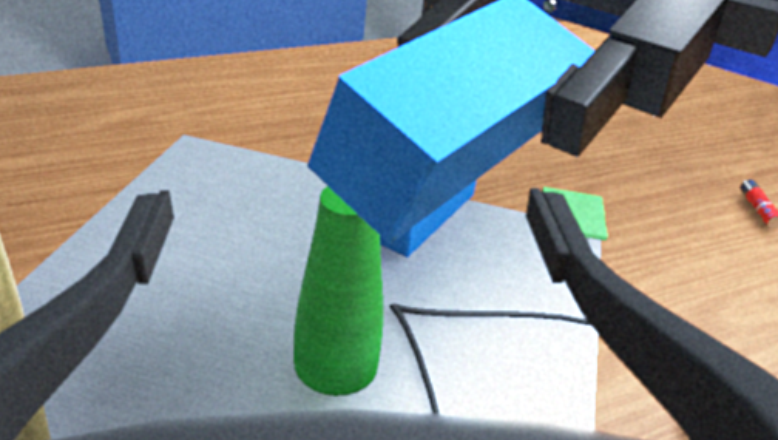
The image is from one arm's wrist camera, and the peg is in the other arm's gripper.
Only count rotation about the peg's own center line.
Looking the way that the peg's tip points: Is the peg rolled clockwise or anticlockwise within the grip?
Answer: Anticlockwise
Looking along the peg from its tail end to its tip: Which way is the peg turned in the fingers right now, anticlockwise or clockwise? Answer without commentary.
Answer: Anticlockwise
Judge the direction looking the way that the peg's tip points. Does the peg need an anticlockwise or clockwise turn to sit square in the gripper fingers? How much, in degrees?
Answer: 19° clockwise
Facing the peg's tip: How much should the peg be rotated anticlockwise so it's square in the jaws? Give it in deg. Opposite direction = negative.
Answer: +19
